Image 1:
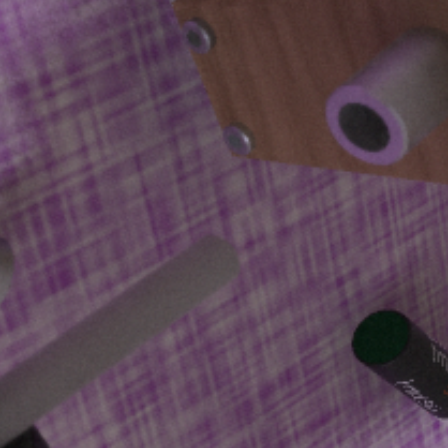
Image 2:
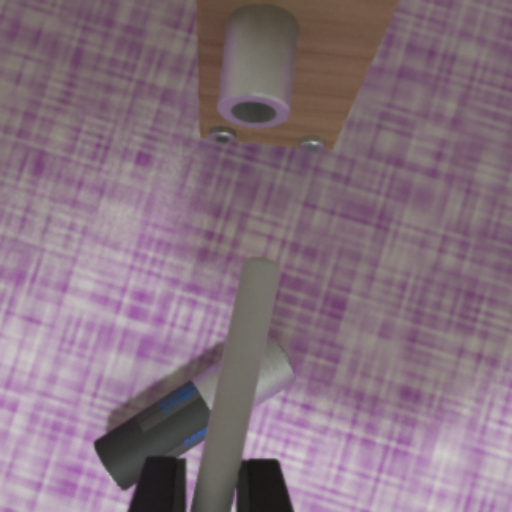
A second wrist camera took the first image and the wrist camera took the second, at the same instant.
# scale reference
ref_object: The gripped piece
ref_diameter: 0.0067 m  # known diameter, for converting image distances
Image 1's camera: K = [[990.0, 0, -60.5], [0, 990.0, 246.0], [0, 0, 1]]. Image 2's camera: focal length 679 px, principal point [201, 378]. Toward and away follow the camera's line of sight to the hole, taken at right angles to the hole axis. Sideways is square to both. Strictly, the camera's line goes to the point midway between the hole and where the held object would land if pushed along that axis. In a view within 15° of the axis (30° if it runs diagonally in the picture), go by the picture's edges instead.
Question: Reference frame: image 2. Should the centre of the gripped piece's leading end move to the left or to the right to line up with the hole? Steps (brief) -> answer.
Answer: Tip at [262, 260], hole at [253, 112]
Gap along the axis ≈ 23.2 mm
Pushed straight in, it lands at [276, 128]
Its miss has a component of 24.6 px to the right
Scale that way ≈ 5.96 px/mm
Offset = 24.6 / 5.96 = 4.1 mm
Final answer: left
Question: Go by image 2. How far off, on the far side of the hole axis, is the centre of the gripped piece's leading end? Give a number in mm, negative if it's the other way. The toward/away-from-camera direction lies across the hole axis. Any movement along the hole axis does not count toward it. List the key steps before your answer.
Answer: Image 2: tip at [262, 260], hole at [253, 112]
Image 1: tip at [225, 253], hole at [363, 127]
Let g be the gap along the axis, d the offset away from image 2's camera, and s the offset to the right in image 2
s ≈ 4.1 mm
In image 2 it looks 23.0 mm out along the axis: 0.9 g + 0.43 d - 0.01 s = 23.0
In image 1 it looks 0.7 mm across the axis (down is positive): -0.55 d + 0.83 s = 0.7
Solving: g = 23.3 mm, d = 4.9 mm
Final answer: 4.9
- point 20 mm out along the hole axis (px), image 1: [259, 216]
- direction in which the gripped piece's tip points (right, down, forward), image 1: [0.80, -0.50, 0.33]
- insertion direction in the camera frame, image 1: [0.76, -0.58, 0.29]
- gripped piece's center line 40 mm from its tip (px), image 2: [213, 494]
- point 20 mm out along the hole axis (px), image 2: [240, 231]
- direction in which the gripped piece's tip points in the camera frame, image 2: [0.21, -0.98, 0.07]
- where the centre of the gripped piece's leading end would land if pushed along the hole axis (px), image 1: [342, 152]
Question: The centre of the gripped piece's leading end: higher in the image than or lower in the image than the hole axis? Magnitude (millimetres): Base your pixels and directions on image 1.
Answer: lower, 0.7 mm
